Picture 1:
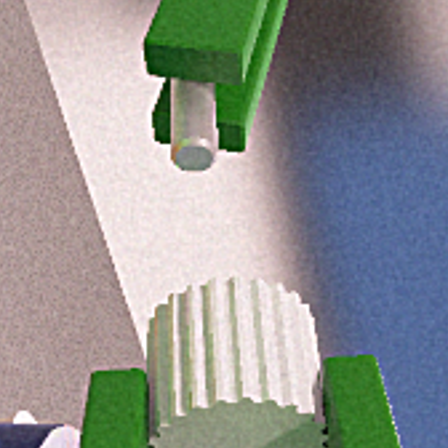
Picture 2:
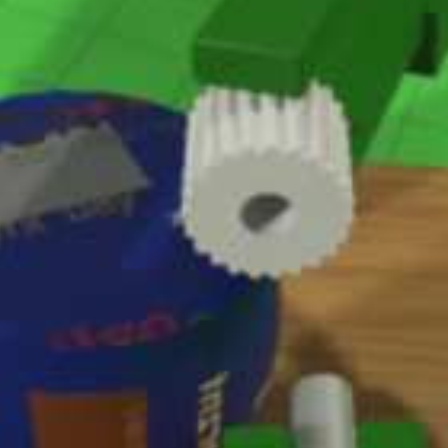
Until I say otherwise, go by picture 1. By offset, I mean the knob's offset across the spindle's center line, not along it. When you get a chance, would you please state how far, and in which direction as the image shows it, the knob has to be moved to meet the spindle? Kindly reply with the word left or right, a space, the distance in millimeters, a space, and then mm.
left 5 mm
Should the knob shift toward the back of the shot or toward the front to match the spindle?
Toward the front
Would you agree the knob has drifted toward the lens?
No
